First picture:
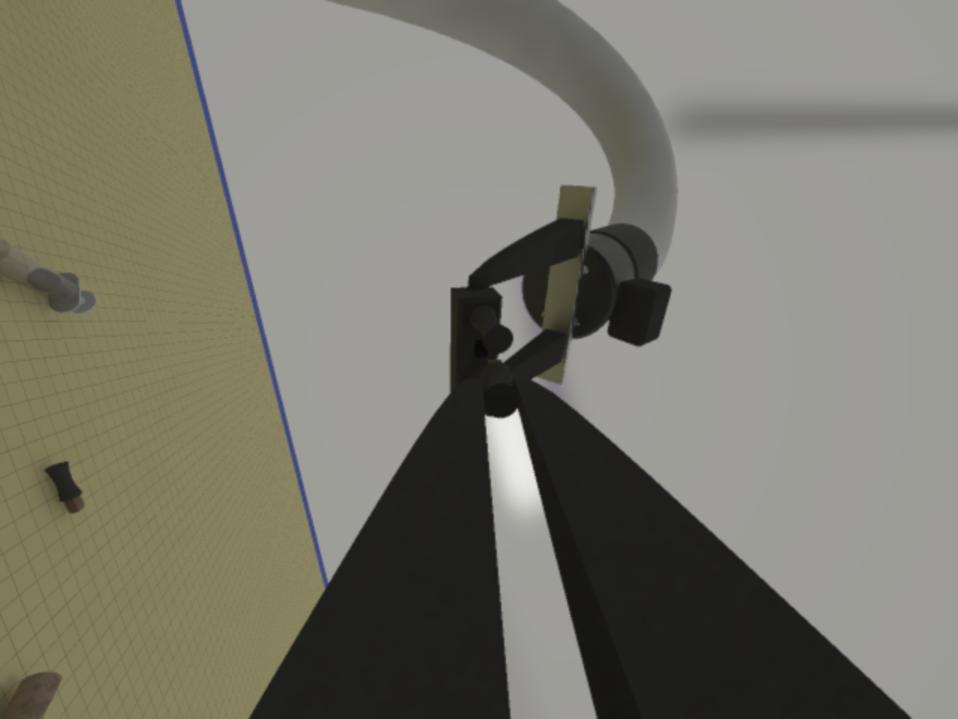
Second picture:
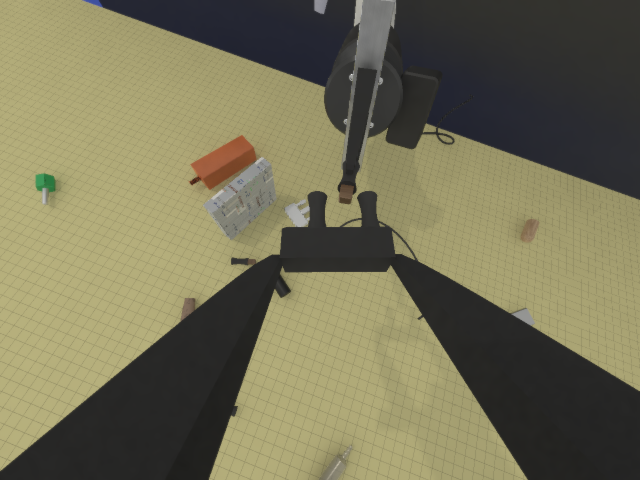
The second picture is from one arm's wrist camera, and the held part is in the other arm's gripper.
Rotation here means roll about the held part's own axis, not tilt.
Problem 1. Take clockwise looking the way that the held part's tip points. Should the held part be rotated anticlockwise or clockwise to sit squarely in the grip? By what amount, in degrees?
0°
